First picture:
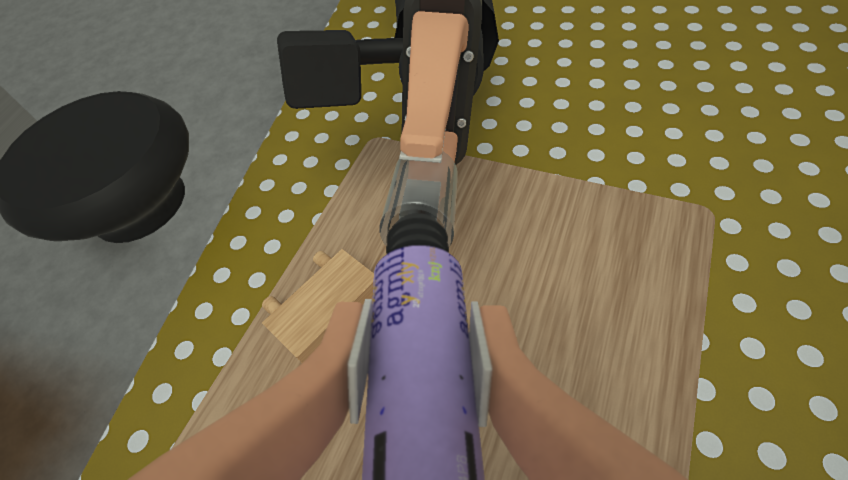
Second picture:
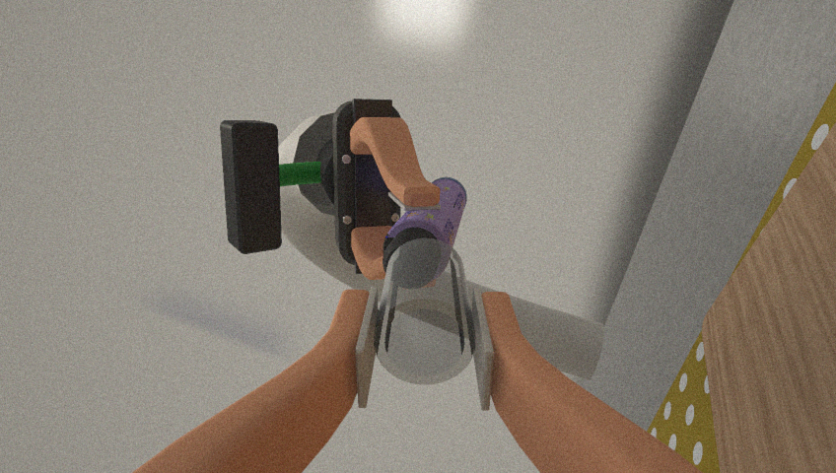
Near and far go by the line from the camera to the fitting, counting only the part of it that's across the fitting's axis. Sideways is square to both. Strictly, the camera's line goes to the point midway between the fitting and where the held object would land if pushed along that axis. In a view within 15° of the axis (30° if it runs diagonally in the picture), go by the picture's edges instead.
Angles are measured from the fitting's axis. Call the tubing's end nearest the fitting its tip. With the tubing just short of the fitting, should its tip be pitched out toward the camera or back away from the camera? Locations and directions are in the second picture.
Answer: Back away from the camera
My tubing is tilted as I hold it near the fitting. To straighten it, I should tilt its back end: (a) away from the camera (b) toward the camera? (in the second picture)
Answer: b
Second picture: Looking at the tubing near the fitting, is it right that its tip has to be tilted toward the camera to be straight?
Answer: No
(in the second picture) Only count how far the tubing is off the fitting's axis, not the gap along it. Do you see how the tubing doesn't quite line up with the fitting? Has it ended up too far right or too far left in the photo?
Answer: It's ended up too far right.
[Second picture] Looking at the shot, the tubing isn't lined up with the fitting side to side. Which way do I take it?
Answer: Left
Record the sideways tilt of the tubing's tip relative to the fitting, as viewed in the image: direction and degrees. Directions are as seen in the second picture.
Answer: Left, 9.8°
